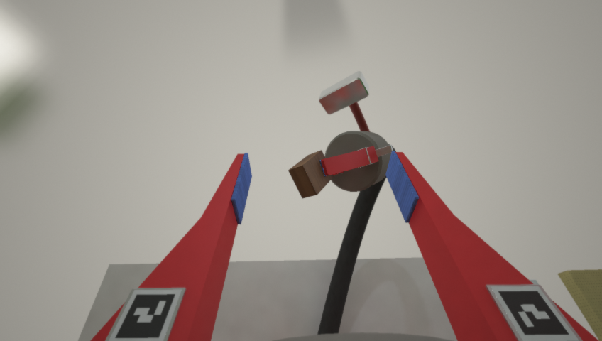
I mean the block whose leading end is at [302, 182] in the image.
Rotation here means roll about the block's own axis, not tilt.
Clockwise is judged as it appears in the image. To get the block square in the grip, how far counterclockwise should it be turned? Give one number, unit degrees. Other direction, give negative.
0
